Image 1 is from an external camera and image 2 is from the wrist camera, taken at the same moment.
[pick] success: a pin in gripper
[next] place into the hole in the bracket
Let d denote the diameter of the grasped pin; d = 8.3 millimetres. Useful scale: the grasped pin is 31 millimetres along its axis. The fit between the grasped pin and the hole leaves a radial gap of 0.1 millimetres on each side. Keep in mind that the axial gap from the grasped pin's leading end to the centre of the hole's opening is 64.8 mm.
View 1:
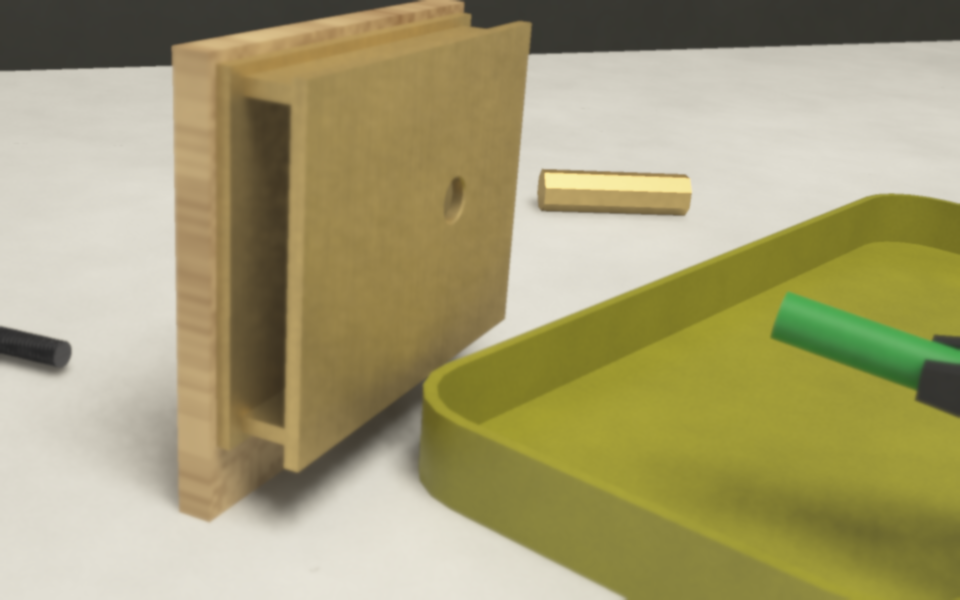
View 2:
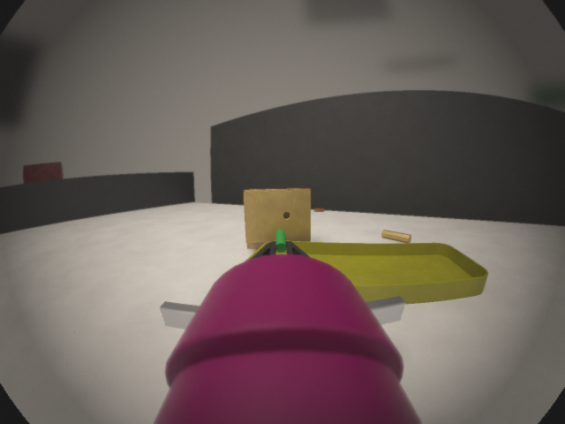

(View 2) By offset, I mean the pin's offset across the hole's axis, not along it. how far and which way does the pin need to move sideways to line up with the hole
8 mm right

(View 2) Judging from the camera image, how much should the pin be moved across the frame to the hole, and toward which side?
8 mm toward the right

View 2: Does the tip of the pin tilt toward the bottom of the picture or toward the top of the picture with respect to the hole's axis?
up

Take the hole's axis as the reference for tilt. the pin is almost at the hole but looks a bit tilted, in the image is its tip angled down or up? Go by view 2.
its tip is angled up.

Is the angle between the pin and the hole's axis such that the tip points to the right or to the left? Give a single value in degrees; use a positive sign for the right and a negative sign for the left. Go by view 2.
-1

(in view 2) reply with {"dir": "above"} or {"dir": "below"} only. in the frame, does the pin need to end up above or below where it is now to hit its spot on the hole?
{"dir": "above"}
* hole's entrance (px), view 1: (454, 200)
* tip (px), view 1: (779, 314)
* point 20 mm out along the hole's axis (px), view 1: (552, 220)
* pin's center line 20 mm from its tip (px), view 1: (898, 357)
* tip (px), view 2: (280, 233)
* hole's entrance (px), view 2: (286, 215)
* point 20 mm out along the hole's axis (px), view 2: (287, 218)
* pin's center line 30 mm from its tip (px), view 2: (281, 247)
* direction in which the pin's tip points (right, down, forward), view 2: [-0.04, -0.27, 0.96]
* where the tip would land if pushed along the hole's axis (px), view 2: (280, 220)
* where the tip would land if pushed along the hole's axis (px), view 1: (433, 238)
